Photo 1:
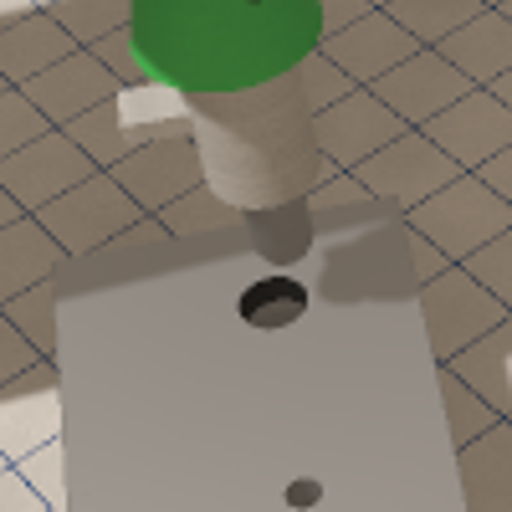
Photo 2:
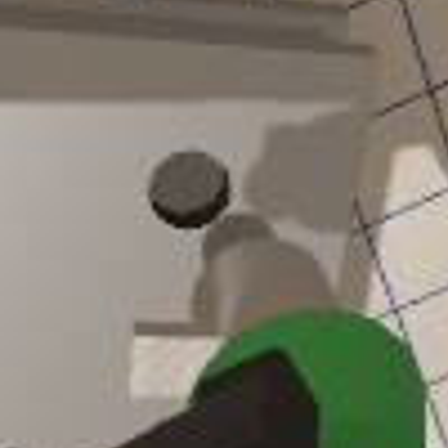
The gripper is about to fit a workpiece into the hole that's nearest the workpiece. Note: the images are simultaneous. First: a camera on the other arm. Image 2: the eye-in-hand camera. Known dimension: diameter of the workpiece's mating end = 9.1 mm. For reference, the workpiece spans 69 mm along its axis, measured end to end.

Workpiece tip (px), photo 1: (285, 248)
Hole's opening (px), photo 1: (273, 302)
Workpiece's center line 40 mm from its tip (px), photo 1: (225, 22)
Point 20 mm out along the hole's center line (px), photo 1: (245, 204)
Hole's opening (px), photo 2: (190, 190)
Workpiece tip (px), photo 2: (235, 240)
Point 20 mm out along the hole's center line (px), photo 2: (217, 264)
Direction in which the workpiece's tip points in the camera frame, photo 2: [-0.22, -0.63, 0.75]
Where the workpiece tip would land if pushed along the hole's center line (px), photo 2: (219, 199)
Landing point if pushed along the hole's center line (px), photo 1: (299, 302)

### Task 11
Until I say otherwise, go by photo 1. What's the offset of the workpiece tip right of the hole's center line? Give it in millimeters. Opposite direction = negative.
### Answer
4

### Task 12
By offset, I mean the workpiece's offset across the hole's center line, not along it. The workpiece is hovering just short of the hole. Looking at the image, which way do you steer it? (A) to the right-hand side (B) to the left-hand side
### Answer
B
